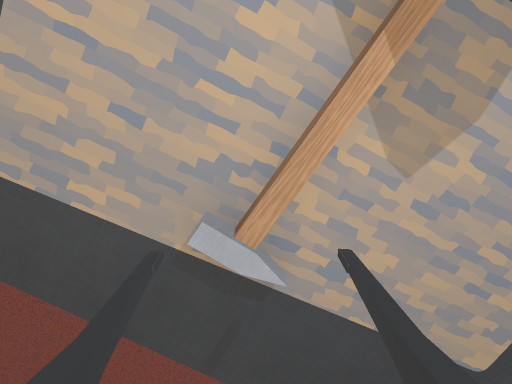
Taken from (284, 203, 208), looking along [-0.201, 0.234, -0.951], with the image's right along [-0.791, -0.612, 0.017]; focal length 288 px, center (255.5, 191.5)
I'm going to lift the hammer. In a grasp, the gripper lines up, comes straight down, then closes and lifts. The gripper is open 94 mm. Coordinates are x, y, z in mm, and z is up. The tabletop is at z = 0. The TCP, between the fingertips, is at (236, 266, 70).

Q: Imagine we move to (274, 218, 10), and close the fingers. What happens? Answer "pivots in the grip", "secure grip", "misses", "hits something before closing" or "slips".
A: hits something before closing
